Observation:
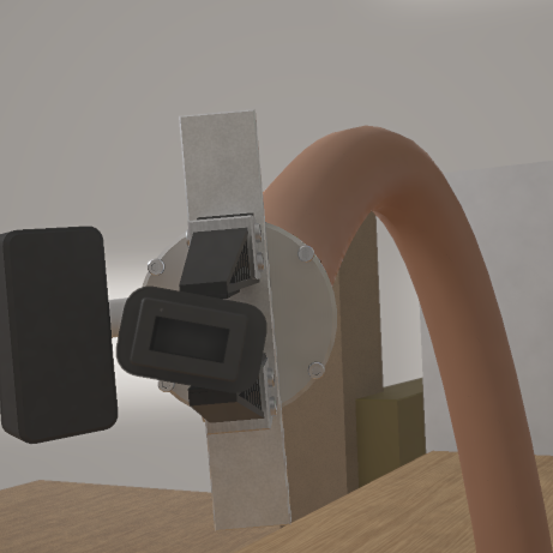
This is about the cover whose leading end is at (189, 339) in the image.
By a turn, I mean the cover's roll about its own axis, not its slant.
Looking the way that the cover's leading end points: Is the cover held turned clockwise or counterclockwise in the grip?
Counterclockwise

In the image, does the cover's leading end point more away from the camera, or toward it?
Toward

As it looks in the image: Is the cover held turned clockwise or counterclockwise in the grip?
Clockwise
